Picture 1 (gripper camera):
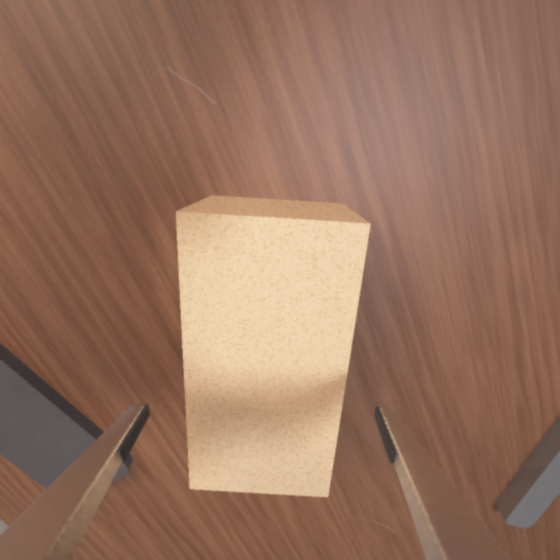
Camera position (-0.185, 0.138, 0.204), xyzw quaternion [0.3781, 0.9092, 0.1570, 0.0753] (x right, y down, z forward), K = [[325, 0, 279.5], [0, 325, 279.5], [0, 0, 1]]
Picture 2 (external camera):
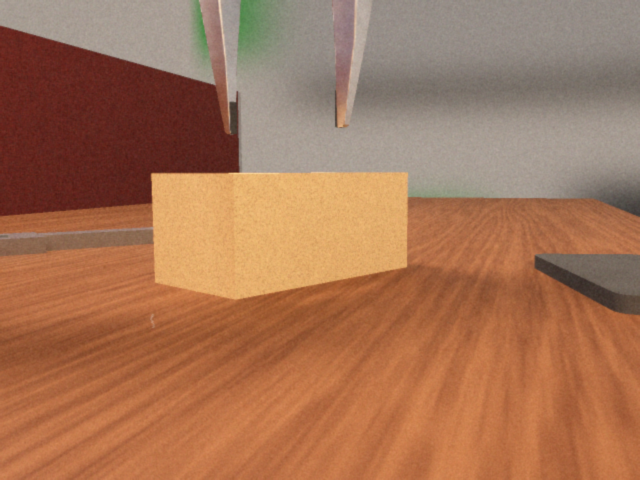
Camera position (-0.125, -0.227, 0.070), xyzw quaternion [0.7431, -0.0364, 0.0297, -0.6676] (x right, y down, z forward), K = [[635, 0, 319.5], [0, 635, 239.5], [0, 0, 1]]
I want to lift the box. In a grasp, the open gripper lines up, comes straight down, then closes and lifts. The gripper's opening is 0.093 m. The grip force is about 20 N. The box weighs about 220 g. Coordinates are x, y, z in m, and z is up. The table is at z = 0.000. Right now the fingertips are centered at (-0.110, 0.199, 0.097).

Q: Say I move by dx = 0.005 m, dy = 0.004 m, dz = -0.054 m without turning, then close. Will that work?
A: Yes.

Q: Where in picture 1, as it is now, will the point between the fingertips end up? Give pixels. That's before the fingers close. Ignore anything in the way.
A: (267, 351)
